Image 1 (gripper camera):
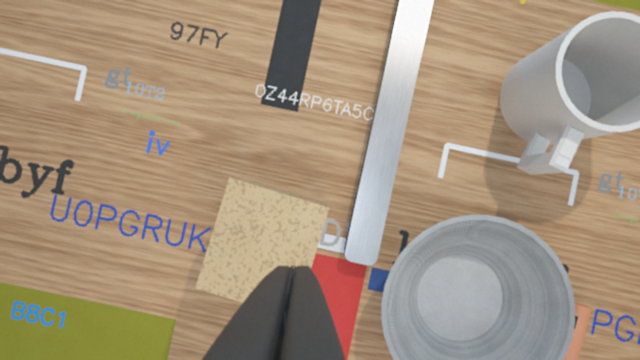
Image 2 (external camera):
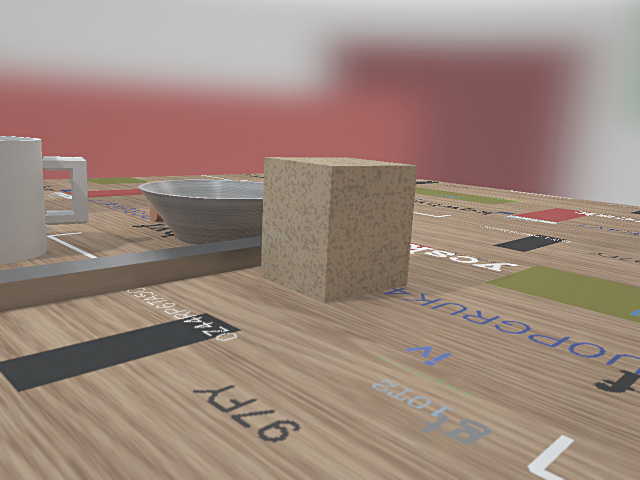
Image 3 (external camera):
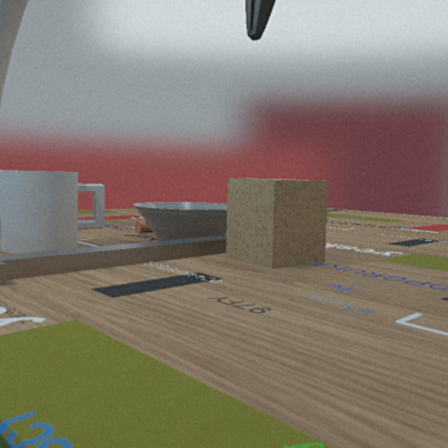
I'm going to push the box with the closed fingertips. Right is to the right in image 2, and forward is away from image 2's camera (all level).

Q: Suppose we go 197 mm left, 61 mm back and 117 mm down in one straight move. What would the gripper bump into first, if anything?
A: Nothing
